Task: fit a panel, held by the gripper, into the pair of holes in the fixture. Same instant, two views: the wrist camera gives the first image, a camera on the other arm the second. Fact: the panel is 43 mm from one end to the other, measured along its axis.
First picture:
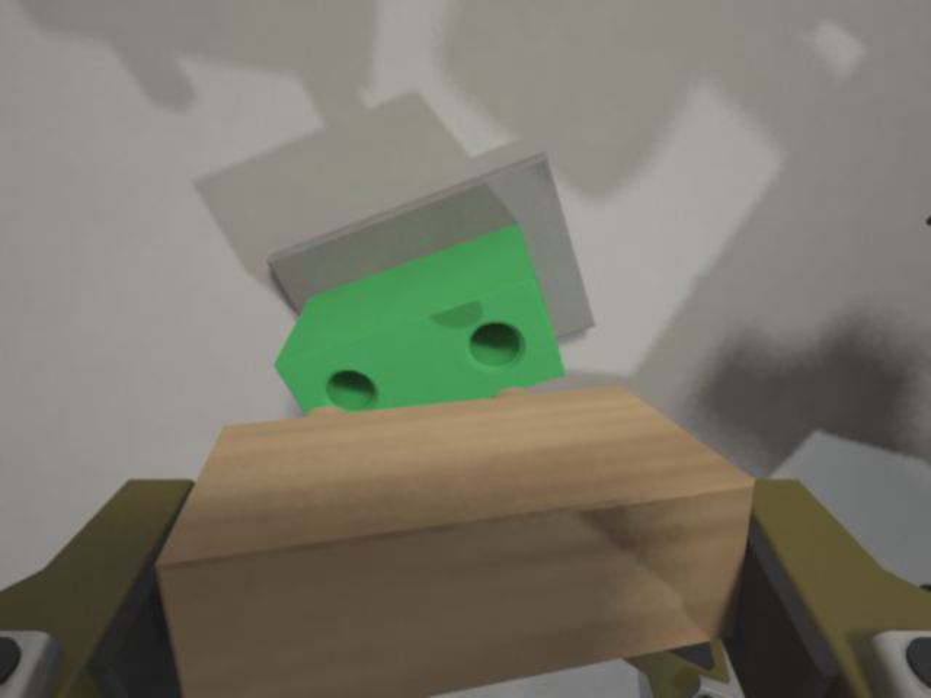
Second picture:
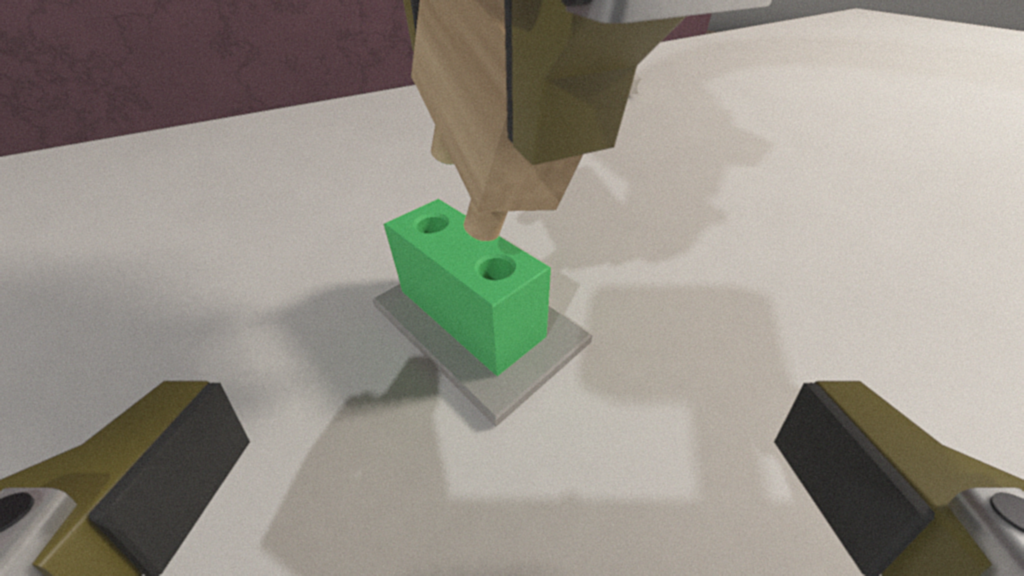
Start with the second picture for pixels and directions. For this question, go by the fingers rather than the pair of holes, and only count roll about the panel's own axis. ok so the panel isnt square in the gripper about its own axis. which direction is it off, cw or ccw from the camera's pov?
ccw
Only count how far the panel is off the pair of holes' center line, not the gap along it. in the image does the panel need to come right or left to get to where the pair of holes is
left
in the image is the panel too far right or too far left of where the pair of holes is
too far right
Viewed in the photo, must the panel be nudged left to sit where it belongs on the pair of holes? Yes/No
Yes
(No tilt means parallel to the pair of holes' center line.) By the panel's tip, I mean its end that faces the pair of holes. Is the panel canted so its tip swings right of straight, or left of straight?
Left
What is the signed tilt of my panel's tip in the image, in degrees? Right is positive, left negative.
-17.1°
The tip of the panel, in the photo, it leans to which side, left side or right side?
left
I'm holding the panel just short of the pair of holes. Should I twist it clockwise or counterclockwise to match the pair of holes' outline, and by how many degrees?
Counterclockwise, 20.4 degrees.
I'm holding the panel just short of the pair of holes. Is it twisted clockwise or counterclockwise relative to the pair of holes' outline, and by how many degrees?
Clockwise, 20.4 degrees.
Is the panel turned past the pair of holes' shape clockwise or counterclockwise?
clockwise
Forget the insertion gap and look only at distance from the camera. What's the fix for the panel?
Move it away from the camera.
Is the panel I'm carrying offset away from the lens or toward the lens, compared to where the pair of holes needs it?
It's offset toward the lens.
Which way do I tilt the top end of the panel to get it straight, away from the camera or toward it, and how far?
Away from the camera, 8.1 degrees
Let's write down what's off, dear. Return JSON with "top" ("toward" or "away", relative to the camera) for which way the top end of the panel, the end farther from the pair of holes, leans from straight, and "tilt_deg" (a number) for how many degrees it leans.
{"top": "toward", "tilt_deg": 8.1}
